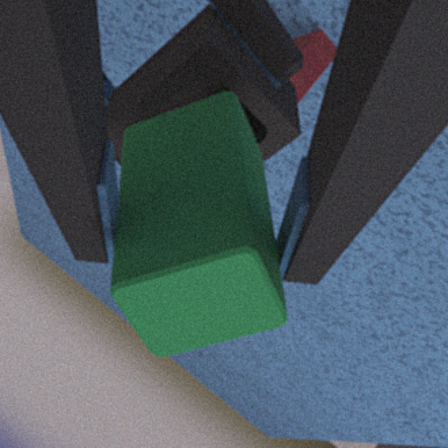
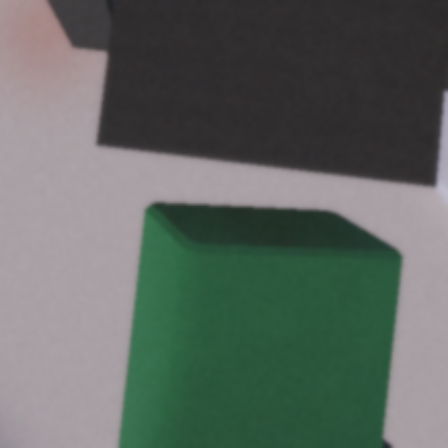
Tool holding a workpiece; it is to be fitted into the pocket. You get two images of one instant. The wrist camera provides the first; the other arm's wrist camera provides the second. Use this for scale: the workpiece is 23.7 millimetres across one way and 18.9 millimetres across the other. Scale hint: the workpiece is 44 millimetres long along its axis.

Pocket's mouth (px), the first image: (196, 137)
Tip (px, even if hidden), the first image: (193, 144)
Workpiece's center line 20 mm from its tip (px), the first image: (196, 207)
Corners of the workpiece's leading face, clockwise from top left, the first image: (125, 129), (231, 90), (260, 158), (159, 192)
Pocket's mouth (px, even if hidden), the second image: (264, 160)
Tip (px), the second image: (270, 225)
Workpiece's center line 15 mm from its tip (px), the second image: (254, 365)
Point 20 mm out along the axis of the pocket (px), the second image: (244, 350)
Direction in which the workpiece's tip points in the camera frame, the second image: [0.11, -0.99, 0.01]
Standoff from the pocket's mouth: 7 mm
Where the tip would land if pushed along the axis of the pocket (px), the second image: (276, 162)
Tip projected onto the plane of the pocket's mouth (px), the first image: (195, 128)
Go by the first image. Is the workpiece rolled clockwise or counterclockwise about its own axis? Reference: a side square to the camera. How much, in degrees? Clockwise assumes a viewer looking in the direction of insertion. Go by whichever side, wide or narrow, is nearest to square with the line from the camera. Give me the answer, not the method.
20° counterclockwise
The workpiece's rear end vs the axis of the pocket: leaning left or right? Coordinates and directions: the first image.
Right
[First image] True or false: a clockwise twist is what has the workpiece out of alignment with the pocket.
True
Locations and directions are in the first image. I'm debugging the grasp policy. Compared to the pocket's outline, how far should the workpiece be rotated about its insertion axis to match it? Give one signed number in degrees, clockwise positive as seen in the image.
-22°
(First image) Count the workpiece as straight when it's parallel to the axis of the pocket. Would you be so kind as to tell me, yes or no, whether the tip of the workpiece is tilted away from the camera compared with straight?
No
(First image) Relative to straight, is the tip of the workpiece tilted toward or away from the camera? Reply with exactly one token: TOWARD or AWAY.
TOWARD
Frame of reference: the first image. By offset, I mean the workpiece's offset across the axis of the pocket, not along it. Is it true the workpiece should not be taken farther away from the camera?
No
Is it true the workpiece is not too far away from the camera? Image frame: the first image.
Yes
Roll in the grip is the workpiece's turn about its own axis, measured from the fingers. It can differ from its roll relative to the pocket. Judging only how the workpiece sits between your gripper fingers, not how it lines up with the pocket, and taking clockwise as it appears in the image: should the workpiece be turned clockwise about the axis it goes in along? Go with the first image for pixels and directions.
Yes
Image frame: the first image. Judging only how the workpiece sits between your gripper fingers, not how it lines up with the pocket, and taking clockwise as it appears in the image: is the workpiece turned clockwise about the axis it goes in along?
No
